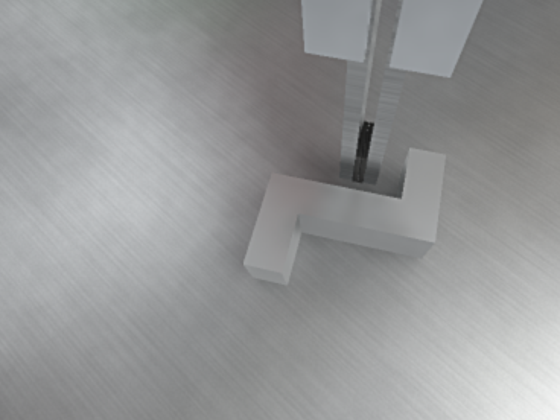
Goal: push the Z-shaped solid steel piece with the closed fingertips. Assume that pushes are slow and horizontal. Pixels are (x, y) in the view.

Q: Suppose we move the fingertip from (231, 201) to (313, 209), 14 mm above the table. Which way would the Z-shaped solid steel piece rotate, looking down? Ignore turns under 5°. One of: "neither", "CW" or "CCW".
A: neither
